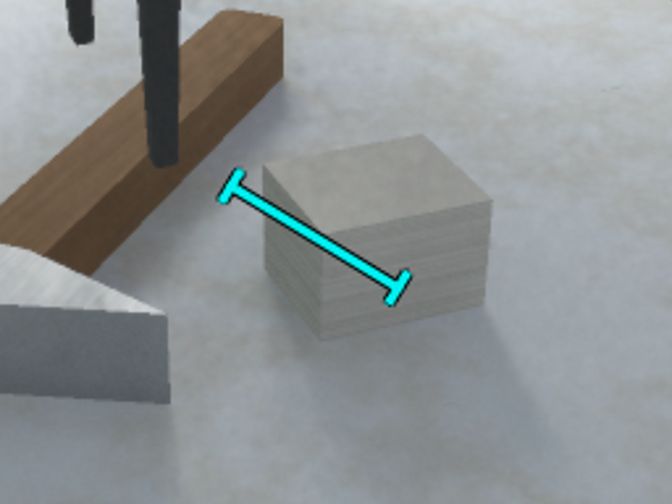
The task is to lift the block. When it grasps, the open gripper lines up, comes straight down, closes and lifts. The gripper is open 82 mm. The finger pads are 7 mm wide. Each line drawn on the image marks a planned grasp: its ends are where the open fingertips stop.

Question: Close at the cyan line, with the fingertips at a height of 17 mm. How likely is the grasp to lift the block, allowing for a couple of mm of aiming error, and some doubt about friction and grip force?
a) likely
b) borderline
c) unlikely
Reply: a
